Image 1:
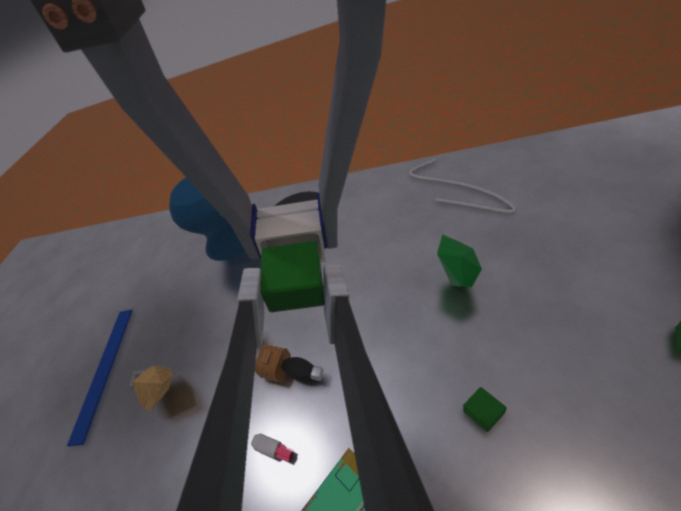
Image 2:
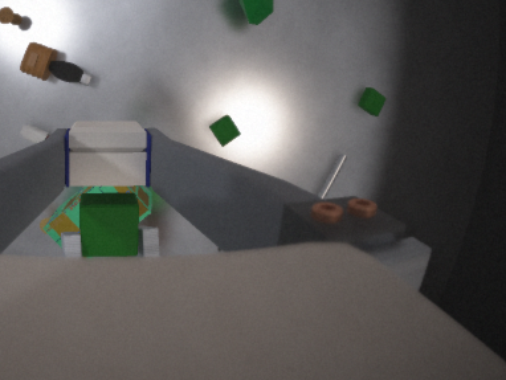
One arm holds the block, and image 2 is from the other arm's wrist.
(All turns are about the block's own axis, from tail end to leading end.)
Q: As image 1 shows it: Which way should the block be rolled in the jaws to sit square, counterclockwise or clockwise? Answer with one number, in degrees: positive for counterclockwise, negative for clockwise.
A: -9
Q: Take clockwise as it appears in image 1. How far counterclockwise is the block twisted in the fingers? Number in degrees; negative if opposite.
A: 9
